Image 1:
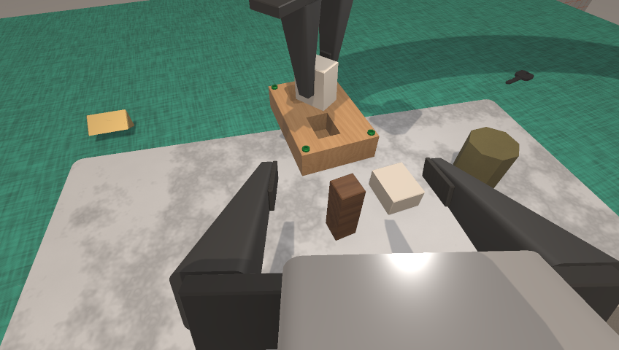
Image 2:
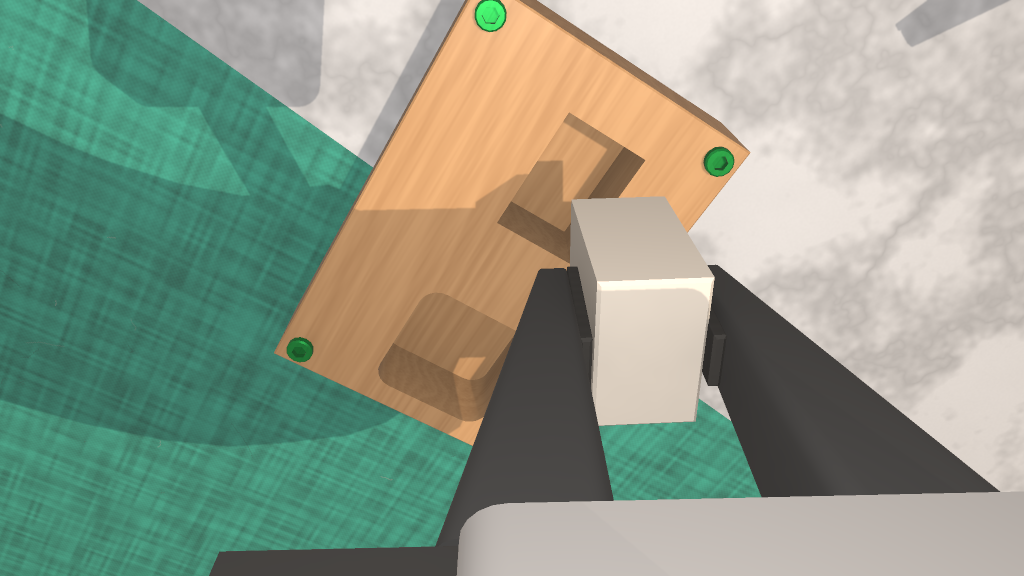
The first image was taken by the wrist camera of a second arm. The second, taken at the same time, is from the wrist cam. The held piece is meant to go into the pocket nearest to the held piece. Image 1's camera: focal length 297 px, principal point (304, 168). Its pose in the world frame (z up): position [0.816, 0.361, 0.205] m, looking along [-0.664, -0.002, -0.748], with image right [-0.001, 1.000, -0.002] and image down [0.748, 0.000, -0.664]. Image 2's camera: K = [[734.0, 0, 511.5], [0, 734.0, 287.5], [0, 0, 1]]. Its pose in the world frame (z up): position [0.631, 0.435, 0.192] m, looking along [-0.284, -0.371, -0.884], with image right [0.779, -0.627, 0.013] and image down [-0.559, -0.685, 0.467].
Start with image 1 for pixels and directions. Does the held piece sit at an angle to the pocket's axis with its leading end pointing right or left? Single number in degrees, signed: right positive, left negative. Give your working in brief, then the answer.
Leading end at (315, 99)
30 mm back along its center line: (315, 67)
If it were straight, that would be at (317, 66)
The difference has a component of 1.3 px left
At about 1.31 px/mm, that's 1.3 / 1.31 = 1.0 mm
Its tail end leans asin(1.0 / 30) = 2° that way, so its leading end points right
Answer: 2

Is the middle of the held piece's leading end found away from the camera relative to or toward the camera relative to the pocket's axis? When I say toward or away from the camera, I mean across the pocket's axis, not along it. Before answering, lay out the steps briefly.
Image 1: leading end at (315, 99), pocket at (322, 125)
Image 2: leading end at (613, 261), pocket at (569, 192)
Let g be the gap along the axis, d the offset away from image 1's camera, and s the offset to the right in image 1
s ≈ -7.0 mm
In image 1 it looks 20.8 mm out along the axis: 0.77 g + 0.64 d + 0.01 s = 20.8
In image 2 it looks 5.5 mm across the axis (right is positive): -0.93 d - 0.36 s = 5.5
Solving: g = 29.8 mm, d = -3.2 mm
Answer: Toward

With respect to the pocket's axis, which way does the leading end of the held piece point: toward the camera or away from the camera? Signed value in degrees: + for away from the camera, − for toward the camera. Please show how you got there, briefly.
If it were straight, the held piece would be seen about 55° from end-on
It's seen about 54° from end-on
Its tail end leans 55 - 54 = 1° toward the camera, so its leading end points away from the camera
Answer: 1

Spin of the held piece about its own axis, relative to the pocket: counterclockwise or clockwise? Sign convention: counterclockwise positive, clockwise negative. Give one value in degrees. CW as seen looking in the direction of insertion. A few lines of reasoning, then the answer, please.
Across its leading end, its midline runs from (303, 94) to (329, 105)
Matched to the pocket, that would run from (310, 91) to (322, 109)
So it's rolled about 33° counterclockwise
Answer: 33

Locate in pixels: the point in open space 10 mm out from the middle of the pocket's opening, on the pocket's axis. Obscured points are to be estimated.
(323, 116)

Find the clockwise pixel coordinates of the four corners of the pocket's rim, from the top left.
(306, 117), (327, 112), (340, 133), (318, 139)

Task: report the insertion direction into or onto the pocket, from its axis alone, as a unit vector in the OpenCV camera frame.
[0.00, 0.66, 0.75]

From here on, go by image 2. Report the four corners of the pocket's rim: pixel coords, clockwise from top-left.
(569, 112), (645, 160), (570, 264), (496, 222)

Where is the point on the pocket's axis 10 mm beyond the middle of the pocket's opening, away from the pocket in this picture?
(573, 207)

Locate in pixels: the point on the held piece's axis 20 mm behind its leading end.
(632, 311)

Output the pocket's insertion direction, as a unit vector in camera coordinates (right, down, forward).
[-0.01, -0.47, 0.88]

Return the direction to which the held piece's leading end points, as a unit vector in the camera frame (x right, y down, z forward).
[-0.05, -0.48, 0.88]

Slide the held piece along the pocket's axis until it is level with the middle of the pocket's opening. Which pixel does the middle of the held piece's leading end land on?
(597, 207)

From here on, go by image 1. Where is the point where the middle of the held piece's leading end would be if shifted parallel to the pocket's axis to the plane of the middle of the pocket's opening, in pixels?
(315, 127)
